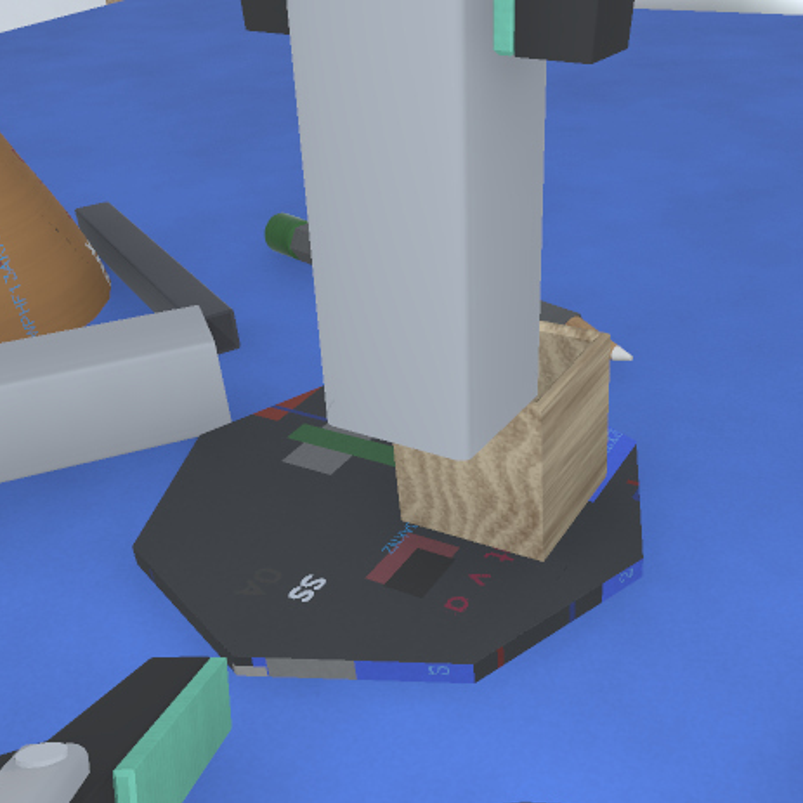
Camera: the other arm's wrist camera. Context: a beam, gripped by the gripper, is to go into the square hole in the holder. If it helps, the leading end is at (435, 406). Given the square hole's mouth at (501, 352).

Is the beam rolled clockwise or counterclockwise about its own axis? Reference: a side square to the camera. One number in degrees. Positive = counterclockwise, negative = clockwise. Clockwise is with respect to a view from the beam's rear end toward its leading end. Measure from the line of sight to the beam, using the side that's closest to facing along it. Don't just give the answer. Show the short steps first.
Across its leading end, its midline runs from (368, 389) to (506, 425)
Square to the camera, that would run from (354, 409) to (514, 404)
So it's rolled about 31° clockwise
Final answer: -31
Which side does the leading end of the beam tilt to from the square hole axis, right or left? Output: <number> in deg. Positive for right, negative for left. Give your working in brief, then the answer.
Leading end at (435, 406)
30 mm back along its center line: (427, 165)
If it were straight, that would be at (416, 168)
The difference has a component of 11.1 px right
At about 9.16 px/mm, that's 11.1 / 9.16 = 1.2 mm
Its rear end leans asin(1.2 / 30) = 2° that way, so its leading end points left
Final answer: -2
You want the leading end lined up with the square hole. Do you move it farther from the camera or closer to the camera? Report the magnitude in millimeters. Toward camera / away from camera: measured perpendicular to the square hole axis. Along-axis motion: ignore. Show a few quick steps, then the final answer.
Leading end at (435, 406), square hole at (501, 352)
Gap along the axis ≈ 9.8 mm
Pushed straight in, it lands at (440, 471)
Its miss has a component of 114.6 px closer to the camera
Scale that way ≈ 3.51 px/mm
Offset = 114.6 / 3.51 = 32.6 mm
Final answer: 32.6 mm farther
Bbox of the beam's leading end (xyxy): [322, 359, 541, 463]
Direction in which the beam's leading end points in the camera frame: [0.00, 0.85, 0.53]
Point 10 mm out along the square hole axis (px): (498, 293)
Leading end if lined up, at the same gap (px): (498, 294)
